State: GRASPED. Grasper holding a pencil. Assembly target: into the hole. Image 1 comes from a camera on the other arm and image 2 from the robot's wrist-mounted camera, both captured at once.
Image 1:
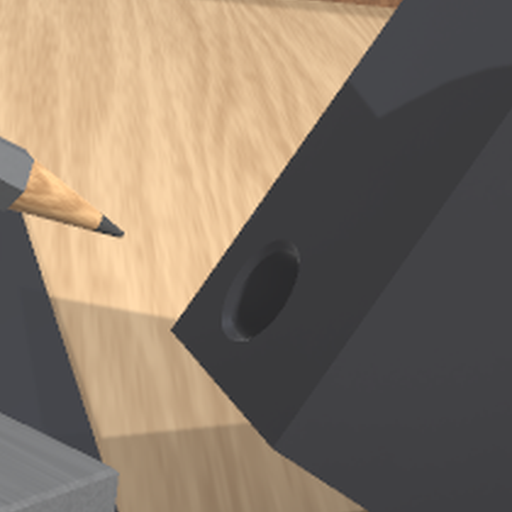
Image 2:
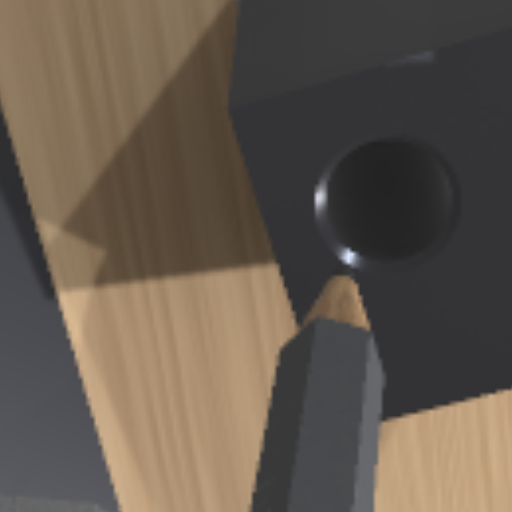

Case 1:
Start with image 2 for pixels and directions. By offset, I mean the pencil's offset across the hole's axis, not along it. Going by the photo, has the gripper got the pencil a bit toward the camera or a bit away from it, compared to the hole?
A bit toward the camera, 2.3 mm.
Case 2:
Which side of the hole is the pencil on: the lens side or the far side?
the lens side
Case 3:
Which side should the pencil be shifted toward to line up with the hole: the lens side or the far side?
the far side
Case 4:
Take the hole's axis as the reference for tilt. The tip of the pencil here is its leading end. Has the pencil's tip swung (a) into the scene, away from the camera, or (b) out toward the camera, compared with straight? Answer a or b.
b
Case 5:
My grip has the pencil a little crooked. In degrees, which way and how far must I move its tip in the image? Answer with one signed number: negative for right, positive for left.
5°
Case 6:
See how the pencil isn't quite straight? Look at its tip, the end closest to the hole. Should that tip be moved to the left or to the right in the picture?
Left
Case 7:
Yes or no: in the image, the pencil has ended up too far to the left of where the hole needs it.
Yes
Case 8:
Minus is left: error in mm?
-4.9 mm
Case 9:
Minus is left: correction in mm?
4.9 mm
